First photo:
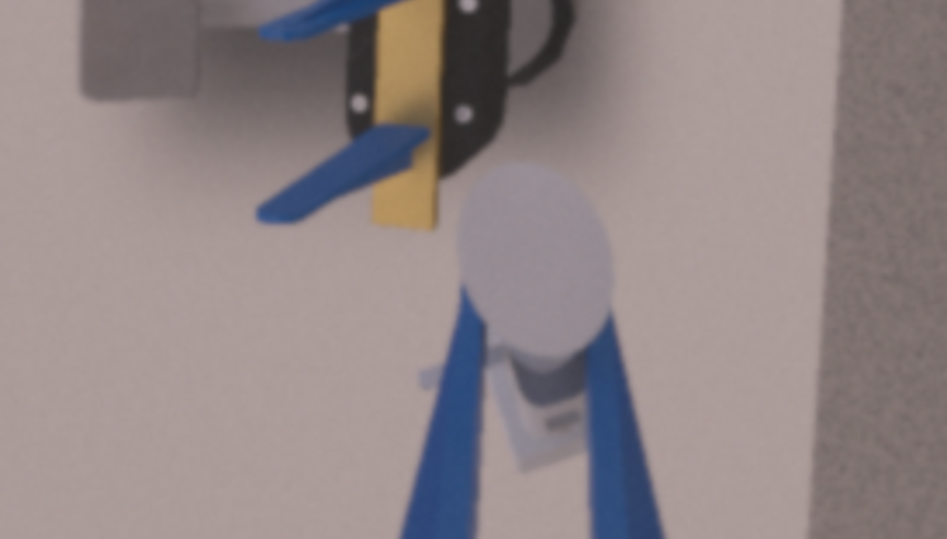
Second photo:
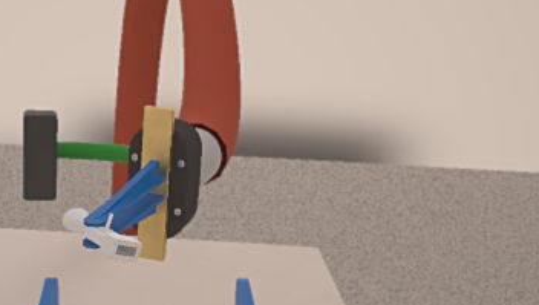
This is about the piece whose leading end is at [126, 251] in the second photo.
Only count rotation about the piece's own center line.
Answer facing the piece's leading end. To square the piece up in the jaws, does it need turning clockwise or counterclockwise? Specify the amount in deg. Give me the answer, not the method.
19° counterclockwise

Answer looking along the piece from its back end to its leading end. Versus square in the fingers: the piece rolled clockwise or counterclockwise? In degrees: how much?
19° counterclockwise

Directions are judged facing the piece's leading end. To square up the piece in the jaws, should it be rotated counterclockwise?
yes
